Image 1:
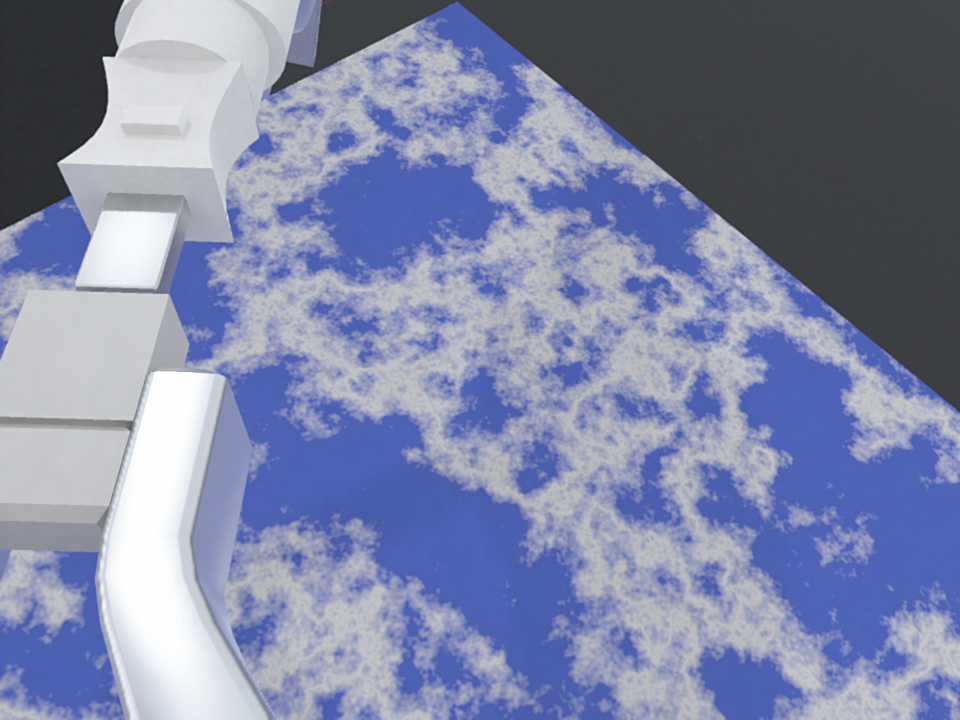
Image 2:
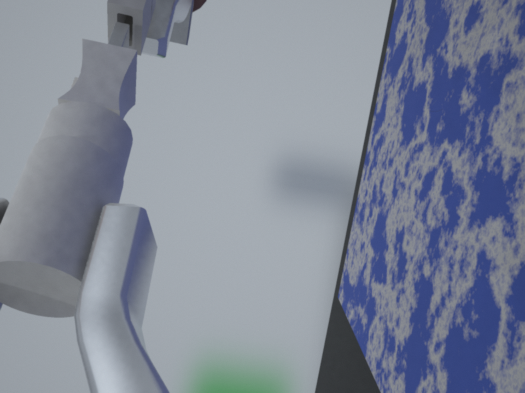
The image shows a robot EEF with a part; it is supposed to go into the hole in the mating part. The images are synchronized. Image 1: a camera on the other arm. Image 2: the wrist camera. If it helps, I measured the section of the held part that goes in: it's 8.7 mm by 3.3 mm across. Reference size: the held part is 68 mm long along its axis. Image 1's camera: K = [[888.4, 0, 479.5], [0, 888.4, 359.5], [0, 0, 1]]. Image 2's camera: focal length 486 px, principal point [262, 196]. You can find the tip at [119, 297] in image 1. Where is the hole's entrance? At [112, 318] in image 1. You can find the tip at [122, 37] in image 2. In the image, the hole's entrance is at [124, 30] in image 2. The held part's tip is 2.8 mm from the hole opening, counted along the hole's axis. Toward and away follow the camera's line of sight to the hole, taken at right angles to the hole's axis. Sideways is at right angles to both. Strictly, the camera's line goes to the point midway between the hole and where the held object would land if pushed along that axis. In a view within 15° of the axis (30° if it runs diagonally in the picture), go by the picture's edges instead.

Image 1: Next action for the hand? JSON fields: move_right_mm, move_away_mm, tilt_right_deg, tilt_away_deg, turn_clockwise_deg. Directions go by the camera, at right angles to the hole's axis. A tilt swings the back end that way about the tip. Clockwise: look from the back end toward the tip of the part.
{"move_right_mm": 0.0, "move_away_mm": 0.0, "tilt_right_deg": 0, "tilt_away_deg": 0, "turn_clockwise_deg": 0}
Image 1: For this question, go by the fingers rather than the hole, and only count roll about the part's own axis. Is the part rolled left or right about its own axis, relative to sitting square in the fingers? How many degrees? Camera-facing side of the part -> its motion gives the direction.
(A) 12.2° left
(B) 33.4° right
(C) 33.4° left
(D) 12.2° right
A
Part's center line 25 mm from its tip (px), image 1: [172, 136]
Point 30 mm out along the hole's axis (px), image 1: [175, 123]
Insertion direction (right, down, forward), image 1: [-0.02, 0.82, -0.58]
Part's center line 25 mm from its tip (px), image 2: [98, 109]
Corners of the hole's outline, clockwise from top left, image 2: [117, 12], [132, 16], [132, 46], [117, 43]
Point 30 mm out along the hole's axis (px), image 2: [95, 116]
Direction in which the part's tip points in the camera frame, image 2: [0.04, -0.81, 0.58]
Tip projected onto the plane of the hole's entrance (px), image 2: [124, 30]
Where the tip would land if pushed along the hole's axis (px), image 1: [112, 318]
